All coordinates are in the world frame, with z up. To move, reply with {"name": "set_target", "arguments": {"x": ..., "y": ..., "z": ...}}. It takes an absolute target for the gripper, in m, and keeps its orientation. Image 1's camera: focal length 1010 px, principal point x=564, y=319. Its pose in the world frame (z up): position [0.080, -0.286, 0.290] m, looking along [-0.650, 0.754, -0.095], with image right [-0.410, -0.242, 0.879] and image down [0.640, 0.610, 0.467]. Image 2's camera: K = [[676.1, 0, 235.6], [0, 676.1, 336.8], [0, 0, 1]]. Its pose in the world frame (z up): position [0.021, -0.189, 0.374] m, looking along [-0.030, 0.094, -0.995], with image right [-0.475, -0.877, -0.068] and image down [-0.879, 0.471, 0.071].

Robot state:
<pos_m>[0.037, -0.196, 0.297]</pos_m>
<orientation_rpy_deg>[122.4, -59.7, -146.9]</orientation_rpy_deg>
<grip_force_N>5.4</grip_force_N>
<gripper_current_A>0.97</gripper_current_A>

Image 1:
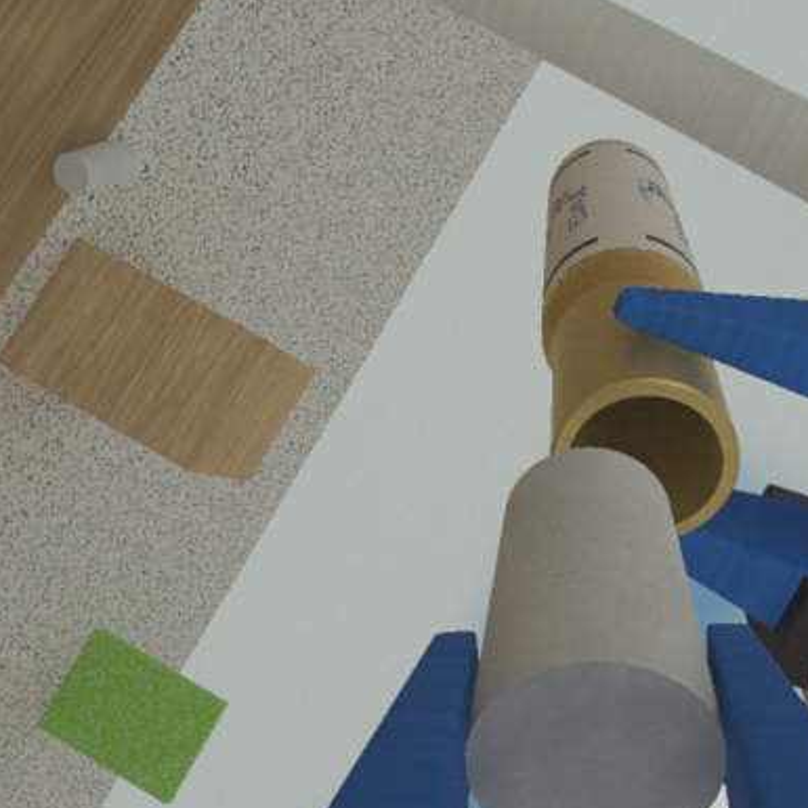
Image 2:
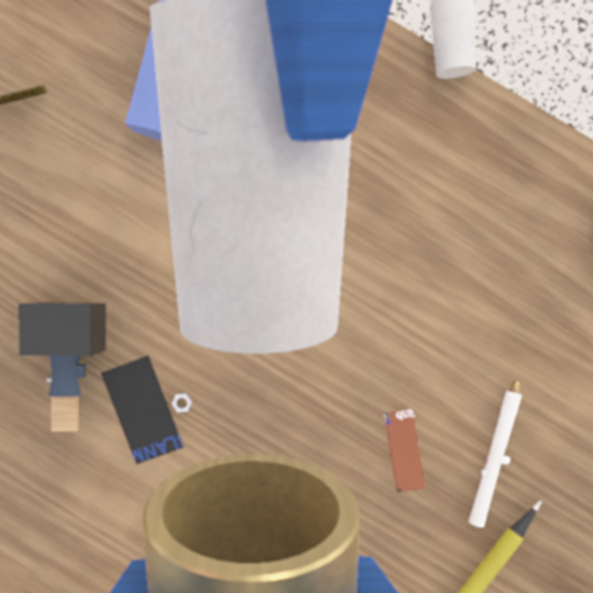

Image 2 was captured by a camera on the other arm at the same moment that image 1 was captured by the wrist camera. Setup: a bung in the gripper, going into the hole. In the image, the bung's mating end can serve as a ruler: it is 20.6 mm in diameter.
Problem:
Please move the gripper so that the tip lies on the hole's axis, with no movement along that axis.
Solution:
{"name": "set_target", "arguments": {"x": 0.035, "y": -0.194, "z": 0.306}}
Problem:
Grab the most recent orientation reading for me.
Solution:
[122.4, -59.7, -146.9]
